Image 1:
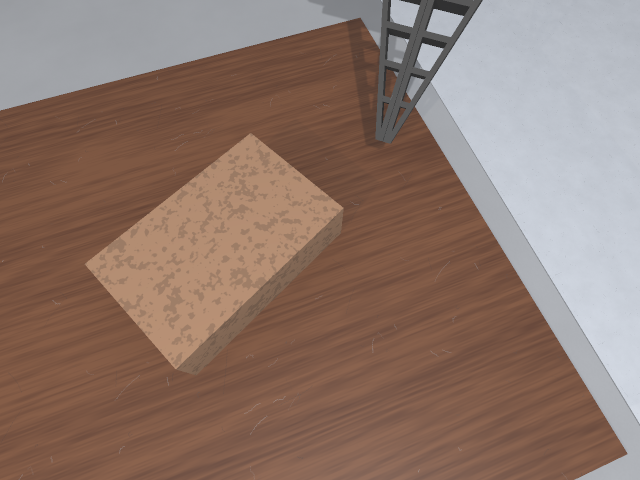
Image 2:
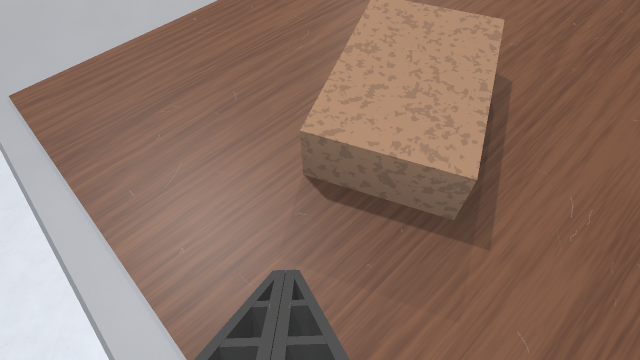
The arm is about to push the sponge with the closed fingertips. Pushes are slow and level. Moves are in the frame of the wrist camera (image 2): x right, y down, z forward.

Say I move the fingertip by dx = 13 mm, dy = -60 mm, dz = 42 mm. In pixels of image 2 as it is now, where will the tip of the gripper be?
[325, 114]

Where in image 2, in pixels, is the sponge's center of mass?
[408, 93]

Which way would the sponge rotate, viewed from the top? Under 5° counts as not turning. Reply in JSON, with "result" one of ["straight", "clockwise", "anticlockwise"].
{"result": "clockwise"}

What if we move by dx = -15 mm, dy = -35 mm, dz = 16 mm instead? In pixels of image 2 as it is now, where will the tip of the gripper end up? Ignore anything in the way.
[248, 171]
